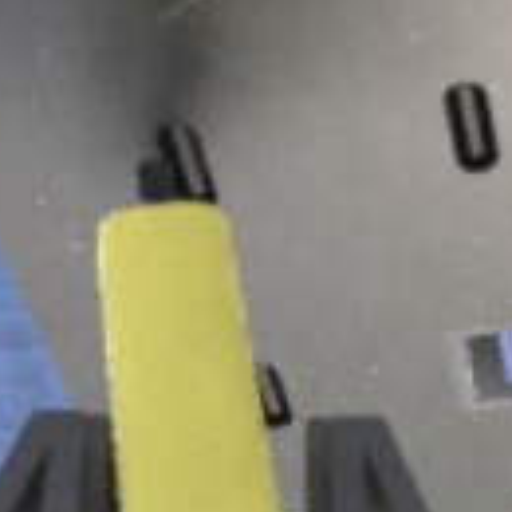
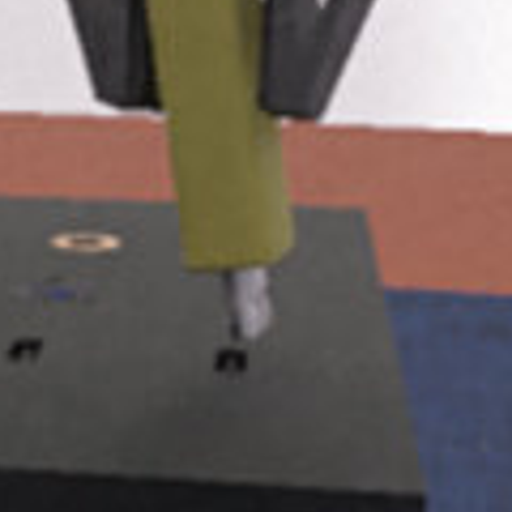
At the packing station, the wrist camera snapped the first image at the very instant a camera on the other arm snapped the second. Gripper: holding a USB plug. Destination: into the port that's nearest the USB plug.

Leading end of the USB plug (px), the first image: (156, 198)
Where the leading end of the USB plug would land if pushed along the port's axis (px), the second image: (252, 361)
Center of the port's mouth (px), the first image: (187, 168)
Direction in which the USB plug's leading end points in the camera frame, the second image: [0.14, 0.99, 0.00]
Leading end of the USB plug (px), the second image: (252, 332)
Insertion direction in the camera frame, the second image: [0.00, 1.00, 0.08]
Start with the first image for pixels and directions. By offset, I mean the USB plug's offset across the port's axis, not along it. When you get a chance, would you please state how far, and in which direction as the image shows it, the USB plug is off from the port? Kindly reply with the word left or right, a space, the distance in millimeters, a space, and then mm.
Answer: left 1.9 mm
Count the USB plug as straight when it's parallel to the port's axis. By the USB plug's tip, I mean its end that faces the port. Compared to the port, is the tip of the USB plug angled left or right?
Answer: Left.
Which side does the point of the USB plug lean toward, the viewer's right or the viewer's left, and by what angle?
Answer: The viewer's left, 9°
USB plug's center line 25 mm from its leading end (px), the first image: (196, 496)
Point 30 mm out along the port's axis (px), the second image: (234, 41)
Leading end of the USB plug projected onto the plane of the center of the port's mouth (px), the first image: (159, 171)
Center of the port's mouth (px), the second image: (230, 360)
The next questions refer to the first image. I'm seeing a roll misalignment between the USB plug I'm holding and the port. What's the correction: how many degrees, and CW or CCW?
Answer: 11° CCW
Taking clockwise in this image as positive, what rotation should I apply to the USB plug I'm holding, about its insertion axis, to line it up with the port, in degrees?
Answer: -11°
